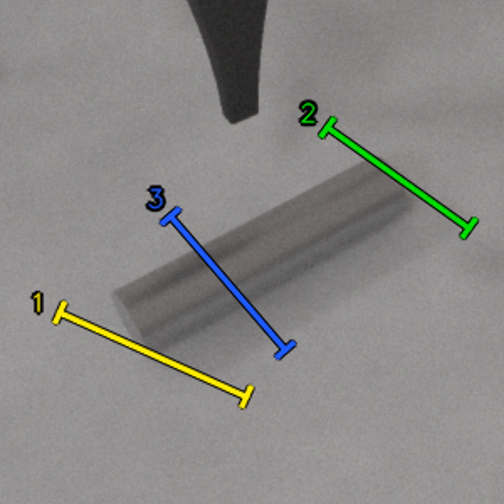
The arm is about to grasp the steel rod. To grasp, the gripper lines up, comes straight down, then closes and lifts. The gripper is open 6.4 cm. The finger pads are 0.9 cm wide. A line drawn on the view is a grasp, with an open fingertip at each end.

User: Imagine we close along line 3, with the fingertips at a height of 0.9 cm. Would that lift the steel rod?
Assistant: Yes.
